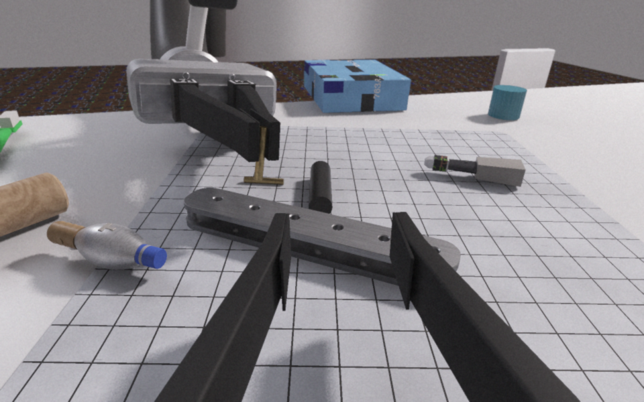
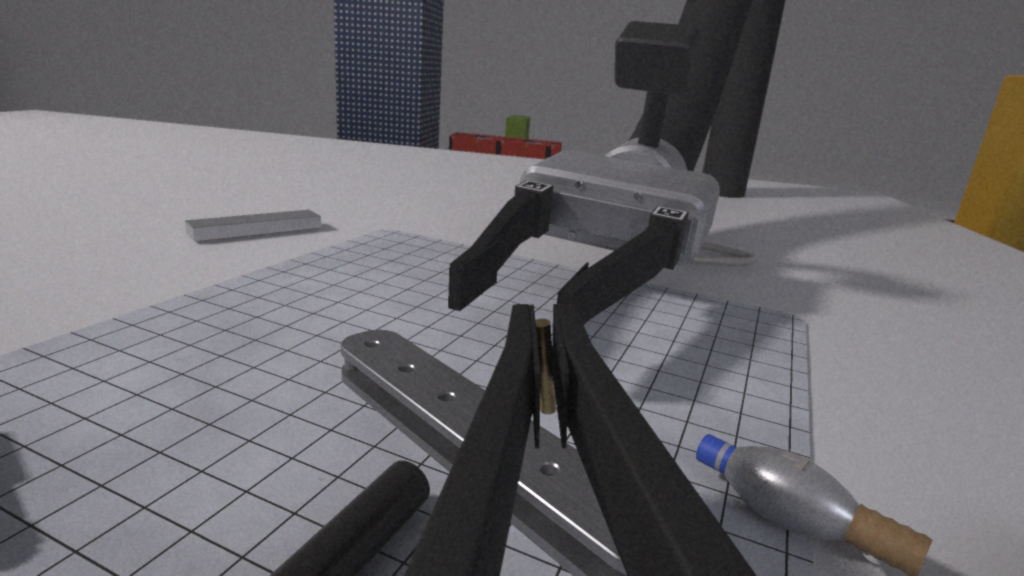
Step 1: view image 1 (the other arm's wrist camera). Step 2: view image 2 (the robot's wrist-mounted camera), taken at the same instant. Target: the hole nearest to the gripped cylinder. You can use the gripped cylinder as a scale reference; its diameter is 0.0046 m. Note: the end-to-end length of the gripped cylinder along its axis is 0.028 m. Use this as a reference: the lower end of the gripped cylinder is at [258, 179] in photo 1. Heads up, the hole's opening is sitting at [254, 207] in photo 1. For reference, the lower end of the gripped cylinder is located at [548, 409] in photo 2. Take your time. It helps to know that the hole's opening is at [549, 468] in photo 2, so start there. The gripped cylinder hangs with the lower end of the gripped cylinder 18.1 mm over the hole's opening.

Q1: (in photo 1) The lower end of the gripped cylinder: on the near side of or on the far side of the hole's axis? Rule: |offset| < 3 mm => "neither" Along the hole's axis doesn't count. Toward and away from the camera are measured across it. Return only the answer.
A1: neither
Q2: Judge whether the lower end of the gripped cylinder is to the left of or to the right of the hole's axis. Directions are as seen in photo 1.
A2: Right
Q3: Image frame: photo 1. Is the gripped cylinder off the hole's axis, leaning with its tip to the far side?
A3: No
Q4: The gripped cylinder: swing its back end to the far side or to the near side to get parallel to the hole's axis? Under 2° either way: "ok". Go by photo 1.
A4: Near side
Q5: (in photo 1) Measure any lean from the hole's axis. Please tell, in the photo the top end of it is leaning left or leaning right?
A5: right
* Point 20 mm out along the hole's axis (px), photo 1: [253, 174]
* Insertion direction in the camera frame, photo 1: [-0.03, 0.88, 0.48]
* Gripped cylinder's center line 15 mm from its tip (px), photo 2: [544, 364]
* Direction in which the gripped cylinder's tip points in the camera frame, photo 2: [0.09, 0.90, 0.43]
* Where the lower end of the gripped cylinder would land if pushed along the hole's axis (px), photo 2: [542, 462]
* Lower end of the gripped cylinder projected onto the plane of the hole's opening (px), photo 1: [259, 208]
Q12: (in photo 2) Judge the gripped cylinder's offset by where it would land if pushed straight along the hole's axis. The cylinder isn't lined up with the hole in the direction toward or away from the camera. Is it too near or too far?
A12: Too far
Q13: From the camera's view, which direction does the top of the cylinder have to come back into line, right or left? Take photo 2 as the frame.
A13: Right
